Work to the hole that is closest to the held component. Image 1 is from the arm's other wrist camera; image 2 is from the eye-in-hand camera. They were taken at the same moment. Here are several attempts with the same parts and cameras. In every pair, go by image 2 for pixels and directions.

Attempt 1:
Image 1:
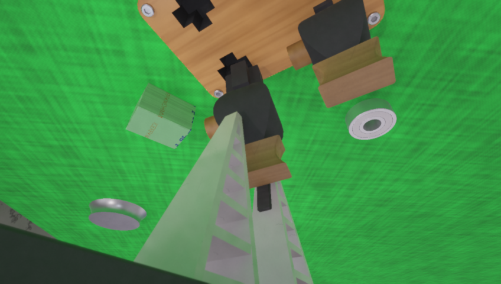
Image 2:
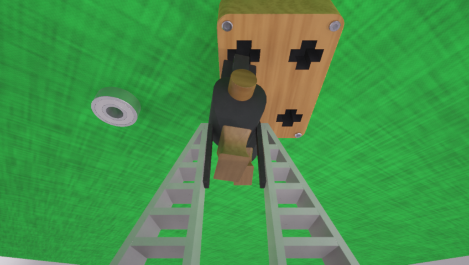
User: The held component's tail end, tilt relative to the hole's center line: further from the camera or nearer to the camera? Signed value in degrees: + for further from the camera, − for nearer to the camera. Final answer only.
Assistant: 4.5
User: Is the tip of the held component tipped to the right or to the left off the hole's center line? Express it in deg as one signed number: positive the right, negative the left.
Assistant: 4.0
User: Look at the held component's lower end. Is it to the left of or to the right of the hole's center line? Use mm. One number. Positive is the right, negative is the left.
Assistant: -3.0
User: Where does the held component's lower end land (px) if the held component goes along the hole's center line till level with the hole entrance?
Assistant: (238, 61)
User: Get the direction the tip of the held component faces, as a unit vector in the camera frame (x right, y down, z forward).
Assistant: [0.07, -0.82, 0.58]
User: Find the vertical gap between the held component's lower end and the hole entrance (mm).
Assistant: 5.9 mm

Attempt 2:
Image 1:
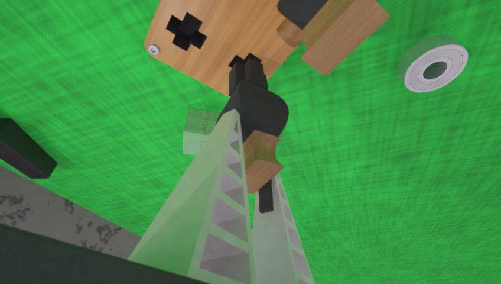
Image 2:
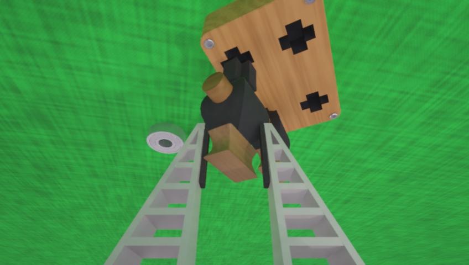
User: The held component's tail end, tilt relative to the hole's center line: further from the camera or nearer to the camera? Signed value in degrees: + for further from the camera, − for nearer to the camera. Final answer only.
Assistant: 1.3
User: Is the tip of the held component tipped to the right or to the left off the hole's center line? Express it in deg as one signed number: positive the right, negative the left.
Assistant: 3.3
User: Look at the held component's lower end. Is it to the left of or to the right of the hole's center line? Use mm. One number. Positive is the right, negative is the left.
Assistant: 0.9
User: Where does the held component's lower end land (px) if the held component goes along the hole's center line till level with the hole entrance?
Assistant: (238, 64)
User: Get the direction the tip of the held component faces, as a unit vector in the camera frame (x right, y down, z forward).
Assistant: [0.06, -0.78, 0.62]
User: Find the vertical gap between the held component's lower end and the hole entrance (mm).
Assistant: 6.8 mm

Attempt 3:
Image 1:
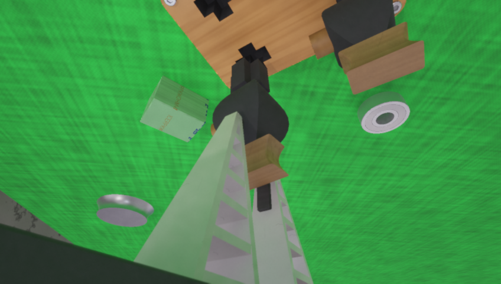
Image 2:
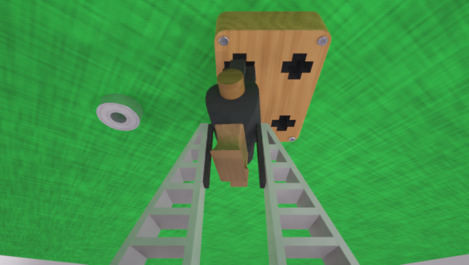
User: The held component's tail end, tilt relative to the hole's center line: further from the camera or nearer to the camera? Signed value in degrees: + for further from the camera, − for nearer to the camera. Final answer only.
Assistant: 0.0
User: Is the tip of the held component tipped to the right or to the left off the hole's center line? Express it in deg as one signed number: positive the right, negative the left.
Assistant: 4.4
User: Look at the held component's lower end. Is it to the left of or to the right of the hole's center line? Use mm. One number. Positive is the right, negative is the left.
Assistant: 0.1
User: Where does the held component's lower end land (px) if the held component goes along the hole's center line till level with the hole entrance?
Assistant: (239, 63)
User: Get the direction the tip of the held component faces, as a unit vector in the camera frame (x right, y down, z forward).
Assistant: [0.08, -0.77, 0.64]
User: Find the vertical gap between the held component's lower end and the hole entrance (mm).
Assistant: 9.9 mm

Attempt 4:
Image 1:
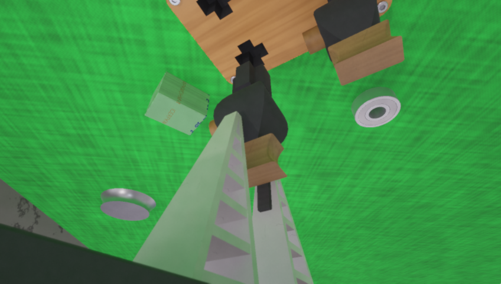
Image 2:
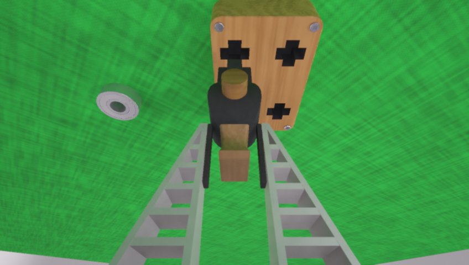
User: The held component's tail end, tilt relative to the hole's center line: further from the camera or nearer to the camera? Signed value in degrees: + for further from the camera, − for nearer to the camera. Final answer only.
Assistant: 0.1
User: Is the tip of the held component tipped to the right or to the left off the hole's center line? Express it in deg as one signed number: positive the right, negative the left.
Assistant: 0.1
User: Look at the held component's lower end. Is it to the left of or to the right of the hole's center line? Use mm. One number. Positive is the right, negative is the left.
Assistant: -0.1
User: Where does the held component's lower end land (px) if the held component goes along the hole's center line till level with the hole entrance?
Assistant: (234, 53)
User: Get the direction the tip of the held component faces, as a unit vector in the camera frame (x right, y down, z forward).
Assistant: [0.00, -0.77, 0.64]
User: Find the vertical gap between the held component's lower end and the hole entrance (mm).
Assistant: 20.3 mm
